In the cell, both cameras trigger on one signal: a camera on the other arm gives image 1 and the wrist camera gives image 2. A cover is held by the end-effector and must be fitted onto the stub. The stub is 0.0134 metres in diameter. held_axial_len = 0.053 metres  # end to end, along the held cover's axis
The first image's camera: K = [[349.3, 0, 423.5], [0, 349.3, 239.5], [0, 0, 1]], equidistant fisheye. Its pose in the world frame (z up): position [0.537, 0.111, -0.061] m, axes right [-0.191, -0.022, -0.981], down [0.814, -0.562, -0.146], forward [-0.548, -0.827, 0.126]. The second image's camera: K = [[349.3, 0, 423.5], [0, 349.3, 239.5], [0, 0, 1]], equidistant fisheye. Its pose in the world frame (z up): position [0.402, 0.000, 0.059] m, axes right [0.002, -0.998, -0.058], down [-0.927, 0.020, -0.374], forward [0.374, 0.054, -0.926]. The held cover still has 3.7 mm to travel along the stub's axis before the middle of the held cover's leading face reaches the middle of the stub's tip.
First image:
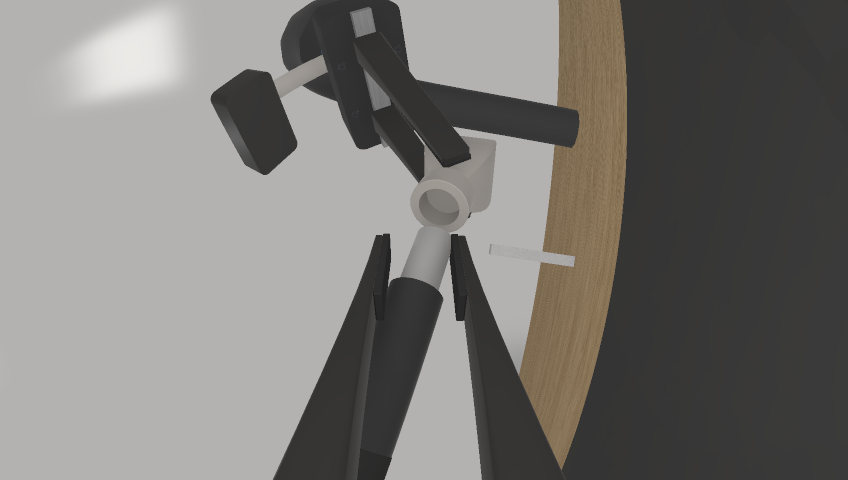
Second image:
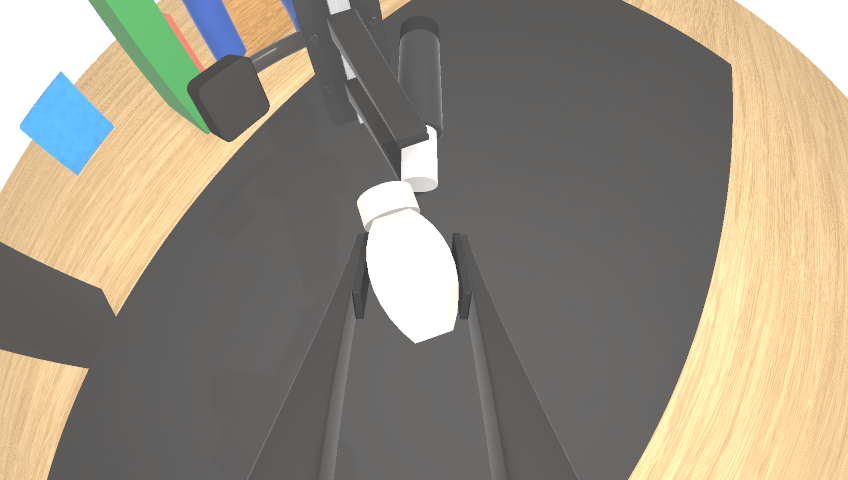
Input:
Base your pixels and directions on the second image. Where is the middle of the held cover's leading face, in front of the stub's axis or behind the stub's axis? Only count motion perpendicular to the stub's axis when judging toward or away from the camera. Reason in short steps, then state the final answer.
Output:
The second image: leading end at (384, 195), stub at (419, 184)
The first image: leading end at (438, 207), stub at (435, 237)
Let g be the gap along the axis, d the offset away from the second image's camera, and s the offset to the right in the second image
s ≈ -12.6 mm
In the second image it looks 3.7 mm out along the axis: 0.91 g + 0.42 d + 0.02 s = 3.7
In the first image it looks -2.3 mm across the axis (right is positive): 0.95 d + 0.3 s = -2.3
Solving: g = 3.6 mm, d = 1.6 mm
=> Behind

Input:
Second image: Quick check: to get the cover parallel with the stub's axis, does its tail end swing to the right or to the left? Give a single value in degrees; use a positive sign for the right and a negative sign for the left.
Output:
-19

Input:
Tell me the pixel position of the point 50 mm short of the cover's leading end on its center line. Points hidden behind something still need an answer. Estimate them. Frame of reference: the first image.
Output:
(469, 154)

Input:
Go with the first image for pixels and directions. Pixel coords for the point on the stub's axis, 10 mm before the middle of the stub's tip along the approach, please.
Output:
(443, 216)

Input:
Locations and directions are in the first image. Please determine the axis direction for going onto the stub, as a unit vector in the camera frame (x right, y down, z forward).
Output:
[-0.30, 0.79, -0.53]

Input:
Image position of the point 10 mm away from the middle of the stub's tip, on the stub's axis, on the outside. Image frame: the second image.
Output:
(419, 210)

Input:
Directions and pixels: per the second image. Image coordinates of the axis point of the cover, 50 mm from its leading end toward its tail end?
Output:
(430, 329)

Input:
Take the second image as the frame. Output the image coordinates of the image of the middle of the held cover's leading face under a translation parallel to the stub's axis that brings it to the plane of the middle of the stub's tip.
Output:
(384, 185)

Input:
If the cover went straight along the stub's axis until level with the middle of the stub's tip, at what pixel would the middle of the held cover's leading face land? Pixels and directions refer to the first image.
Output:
(435, 215)

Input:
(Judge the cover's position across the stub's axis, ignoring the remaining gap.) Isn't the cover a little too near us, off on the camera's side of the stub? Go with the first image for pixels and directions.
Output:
Yes

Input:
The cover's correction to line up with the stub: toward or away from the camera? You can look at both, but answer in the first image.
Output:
Away
